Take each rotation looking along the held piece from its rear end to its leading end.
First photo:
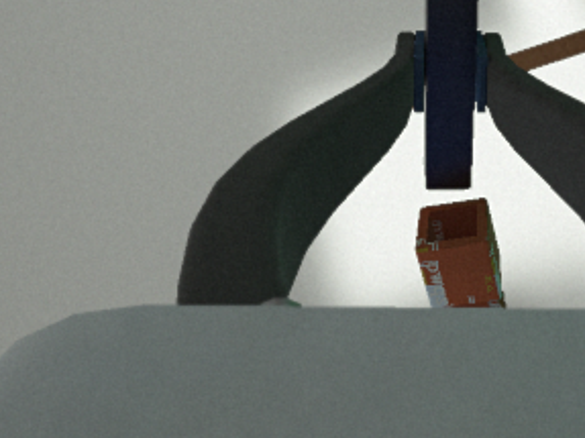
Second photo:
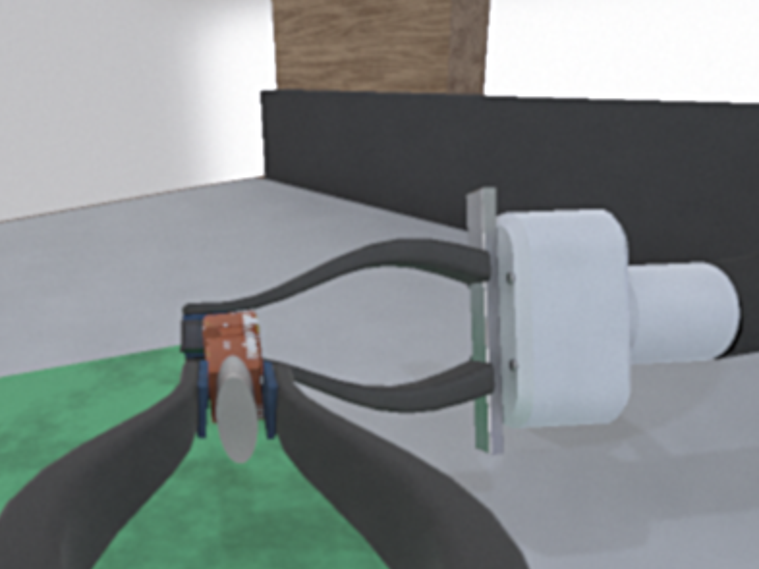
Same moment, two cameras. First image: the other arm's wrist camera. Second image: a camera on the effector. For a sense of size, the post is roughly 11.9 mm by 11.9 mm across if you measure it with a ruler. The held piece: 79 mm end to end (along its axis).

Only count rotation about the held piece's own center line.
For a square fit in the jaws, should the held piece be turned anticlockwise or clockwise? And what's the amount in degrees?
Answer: Clockwise, 6 degrees

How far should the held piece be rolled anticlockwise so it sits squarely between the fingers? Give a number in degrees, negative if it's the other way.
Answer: -6
